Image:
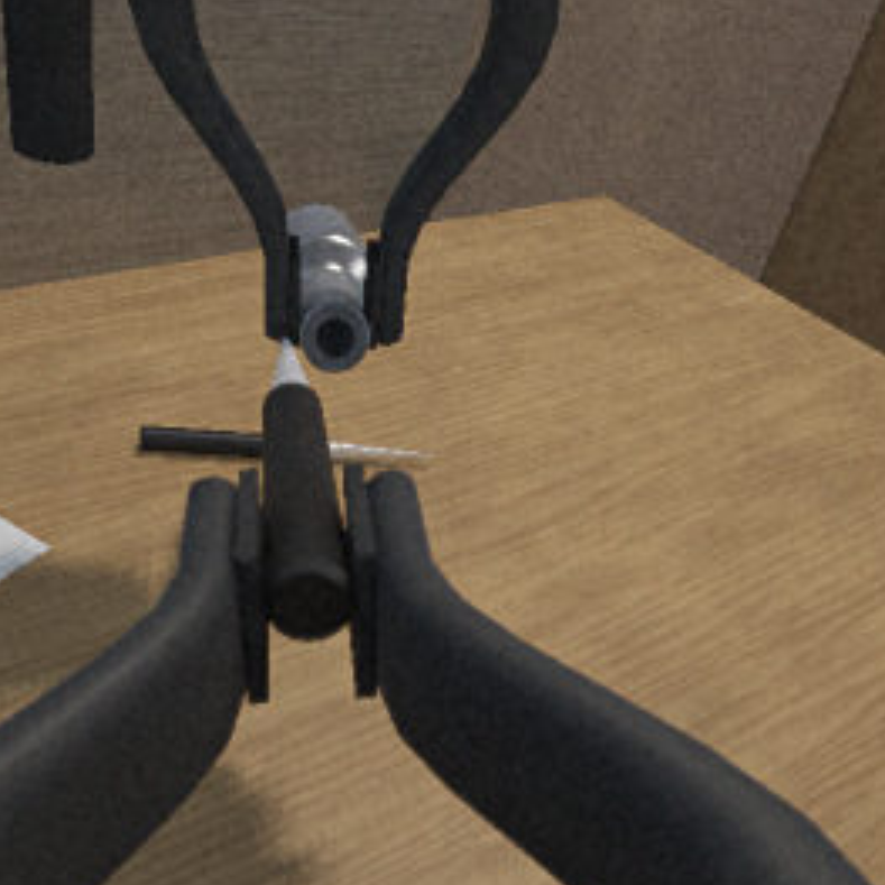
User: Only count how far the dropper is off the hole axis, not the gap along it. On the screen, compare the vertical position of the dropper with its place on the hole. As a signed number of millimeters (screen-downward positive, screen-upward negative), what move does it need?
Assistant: +4.3 mm
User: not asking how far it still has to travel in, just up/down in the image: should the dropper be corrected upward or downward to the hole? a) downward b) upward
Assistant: a
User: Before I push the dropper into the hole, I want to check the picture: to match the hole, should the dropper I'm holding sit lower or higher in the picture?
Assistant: lower
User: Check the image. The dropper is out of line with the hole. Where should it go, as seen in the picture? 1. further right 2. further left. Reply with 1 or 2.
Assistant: 1
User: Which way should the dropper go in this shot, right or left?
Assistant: It should go right.
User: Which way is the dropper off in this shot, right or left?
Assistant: It's off to the left.
